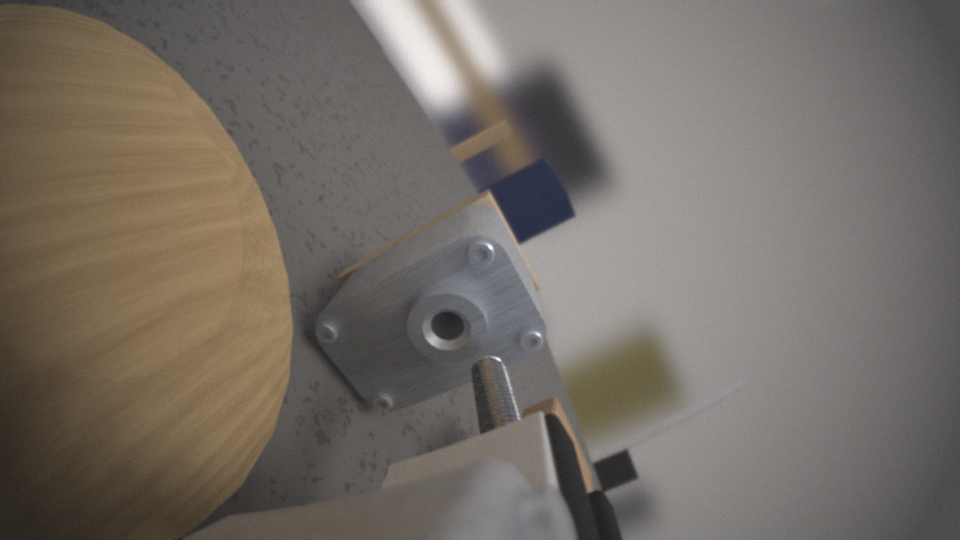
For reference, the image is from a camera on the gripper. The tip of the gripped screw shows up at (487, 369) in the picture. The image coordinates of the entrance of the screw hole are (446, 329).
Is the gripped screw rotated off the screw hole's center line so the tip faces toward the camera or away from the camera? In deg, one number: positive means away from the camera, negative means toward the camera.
4
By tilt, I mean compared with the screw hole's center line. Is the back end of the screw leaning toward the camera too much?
Yes
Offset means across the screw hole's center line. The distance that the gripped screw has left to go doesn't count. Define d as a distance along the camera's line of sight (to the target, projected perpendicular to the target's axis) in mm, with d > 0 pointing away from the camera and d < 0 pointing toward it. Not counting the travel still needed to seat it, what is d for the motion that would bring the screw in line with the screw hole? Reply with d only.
-3.0
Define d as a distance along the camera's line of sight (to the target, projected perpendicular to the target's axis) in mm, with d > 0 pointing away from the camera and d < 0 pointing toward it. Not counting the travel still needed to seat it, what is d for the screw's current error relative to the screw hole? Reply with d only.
3.0
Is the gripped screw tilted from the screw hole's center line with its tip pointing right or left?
Left
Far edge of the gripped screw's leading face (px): (486, 382)
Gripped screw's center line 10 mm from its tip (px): (493, 395)
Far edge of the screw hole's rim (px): (446, 344)
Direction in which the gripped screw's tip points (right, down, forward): [-0.09, -0.29, 0.95]
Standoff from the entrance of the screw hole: 11.3 mm
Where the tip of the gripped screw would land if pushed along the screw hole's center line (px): (487, 343)
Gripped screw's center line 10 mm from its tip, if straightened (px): (488, 397)
